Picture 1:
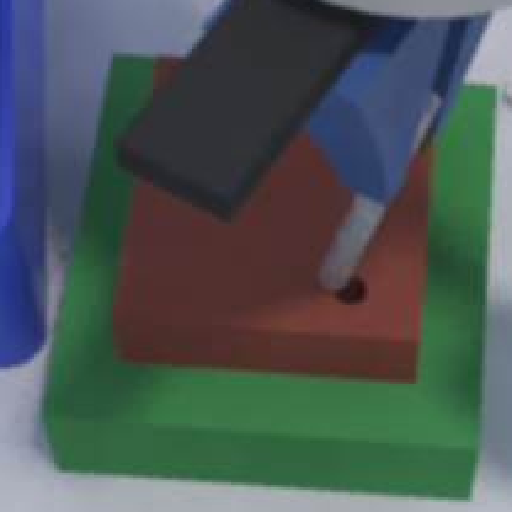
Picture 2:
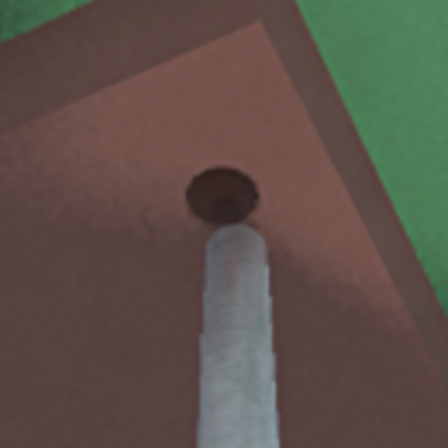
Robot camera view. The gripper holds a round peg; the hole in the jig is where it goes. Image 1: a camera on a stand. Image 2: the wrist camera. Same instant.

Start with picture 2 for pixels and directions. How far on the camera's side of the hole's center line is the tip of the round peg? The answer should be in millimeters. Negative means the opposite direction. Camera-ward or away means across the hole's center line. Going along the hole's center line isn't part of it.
-3.4

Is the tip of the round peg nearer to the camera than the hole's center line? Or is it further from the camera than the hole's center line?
further

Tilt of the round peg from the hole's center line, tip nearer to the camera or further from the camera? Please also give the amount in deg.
further, 14 degrees

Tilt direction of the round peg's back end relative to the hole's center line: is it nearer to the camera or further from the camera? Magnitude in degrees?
nearer, 14 degrees
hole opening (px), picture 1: [350, 289]
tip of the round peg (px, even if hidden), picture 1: [332, 278]
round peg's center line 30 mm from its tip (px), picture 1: [365, 212]
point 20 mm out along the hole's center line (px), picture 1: [351, 234]
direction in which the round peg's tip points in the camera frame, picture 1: [-0.28, 0.38, 0.88]
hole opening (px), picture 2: [222, 199]
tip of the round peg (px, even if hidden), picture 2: [236, 249]
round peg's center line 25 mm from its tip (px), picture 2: [237, 391]
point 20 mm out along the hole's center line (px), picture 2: [219, 349]
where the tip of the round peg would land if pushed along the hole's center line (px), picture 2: [236, 229]
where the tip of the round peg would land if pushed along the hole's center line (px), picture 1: [332, 286]

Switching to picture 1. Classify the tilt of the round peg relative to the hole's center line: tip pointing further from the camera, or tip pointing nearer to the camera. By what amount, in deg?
further, 7 degrees

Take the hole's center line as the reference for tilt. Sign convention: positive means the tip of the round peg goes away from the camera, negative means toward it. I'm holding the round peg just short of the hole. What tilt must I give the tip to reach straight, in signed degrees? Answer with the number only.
-7
